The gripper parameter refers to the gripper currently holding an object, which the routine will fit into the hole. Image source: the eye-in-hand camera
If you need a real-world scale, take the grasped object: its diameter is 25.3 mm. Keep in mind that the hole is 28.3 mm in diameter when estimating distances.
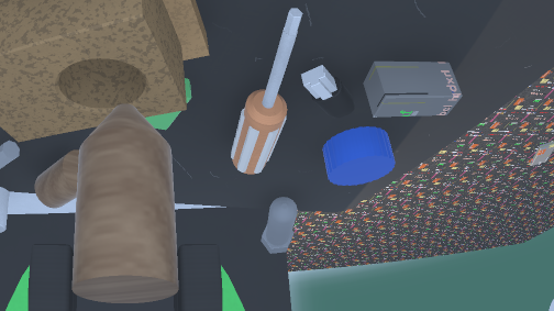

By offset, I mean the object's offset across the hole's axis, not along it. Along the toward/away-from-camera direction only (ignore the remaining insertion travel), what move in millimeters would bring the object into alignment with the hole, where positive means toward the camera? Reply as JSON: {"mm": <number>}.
{"mm": -8.7}
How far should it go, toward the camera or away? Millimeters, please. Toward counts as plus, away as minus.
-8.7 mm
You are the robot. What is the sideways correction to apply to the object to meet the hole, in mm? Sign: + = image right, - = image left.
-7.2 mm
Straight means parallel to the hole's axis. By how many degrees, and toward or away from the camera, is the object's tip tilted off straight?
5 degrees, away from the camera.
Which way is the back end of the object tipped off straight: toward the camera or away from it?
The back end is tipped toward the camera.
